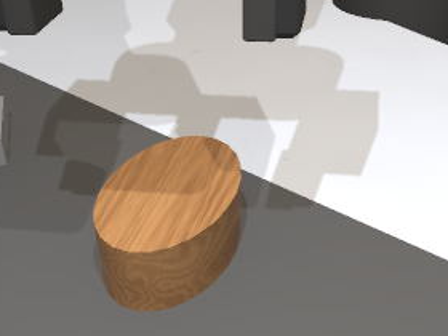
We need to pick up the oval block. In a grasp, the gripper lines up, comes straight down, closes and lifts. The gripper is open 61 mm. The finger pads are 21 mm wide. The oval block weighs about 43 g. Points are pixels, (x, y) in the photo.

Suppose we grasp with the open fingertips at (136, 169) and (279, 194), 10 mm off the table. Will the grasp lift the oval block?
Yes
